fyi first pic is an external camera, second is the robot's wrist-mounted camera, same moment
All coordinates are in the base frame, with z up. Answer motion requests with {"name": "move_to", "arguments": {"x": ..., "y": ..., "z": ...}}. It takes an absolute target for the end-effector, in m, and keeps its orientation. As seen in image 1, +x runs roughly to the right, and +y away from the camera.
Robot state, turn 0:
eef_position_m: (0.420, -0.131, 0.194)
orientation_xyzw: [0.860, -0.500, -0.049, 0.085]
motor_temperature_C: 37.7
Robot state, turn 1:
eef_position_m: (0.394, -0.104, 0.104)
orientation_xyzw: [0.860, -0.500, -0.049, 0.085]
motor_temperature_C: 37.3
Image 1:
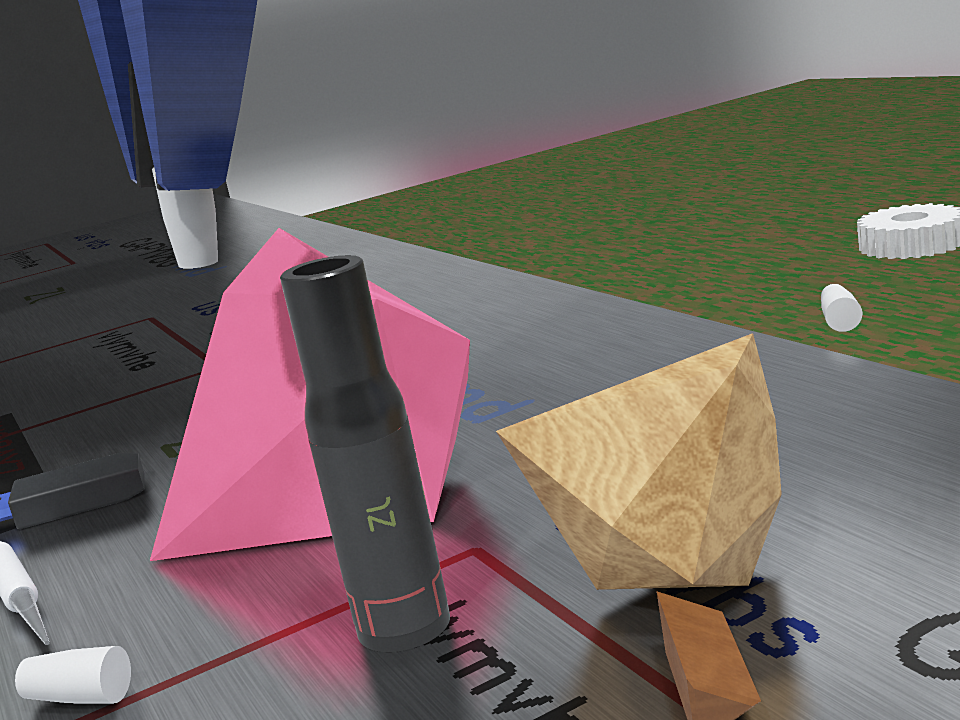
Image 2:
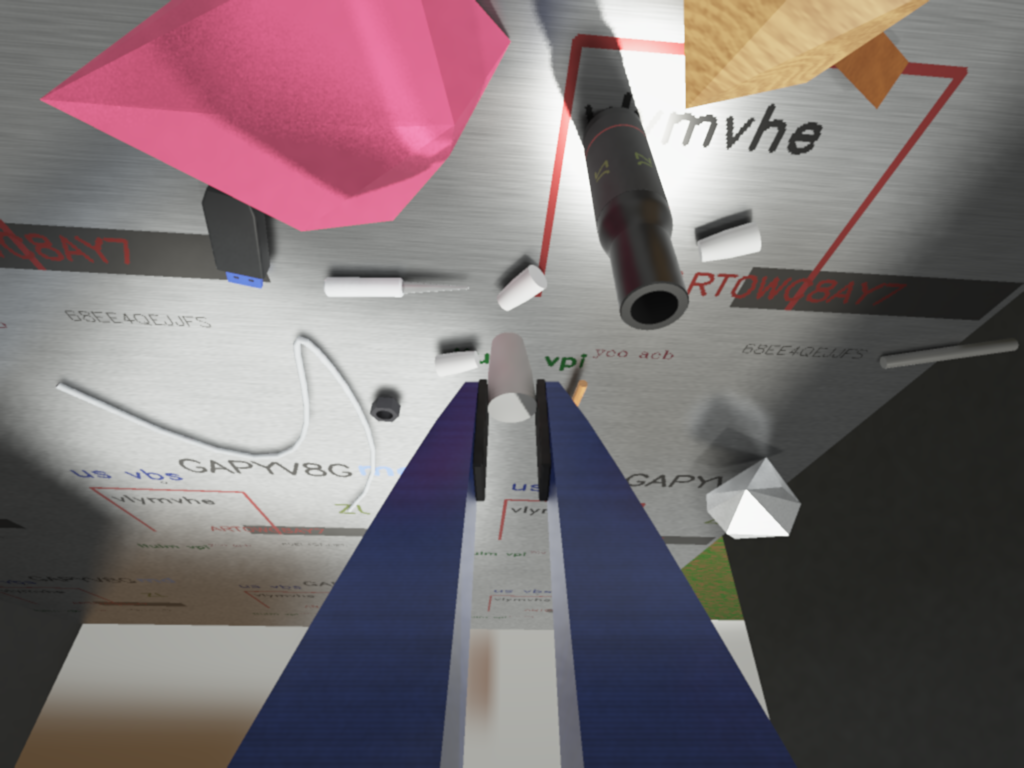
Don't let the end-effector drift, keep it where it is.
{"name": "move_to", "arguments": {"x": 0.394, "y": -0.104, "z": 0.104}}
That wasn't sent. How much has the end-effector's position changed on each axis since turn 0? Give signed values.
(-0.026, 0.027, -0.090)
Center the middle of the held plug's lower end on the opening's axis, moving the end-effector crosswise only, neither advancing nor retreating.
{"name": "move_to", "arguments": {"x": 0.424, "y": -0.130, "z": 0.104}}
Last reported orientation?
[0.860, -0.500, -0.049, 0.085]
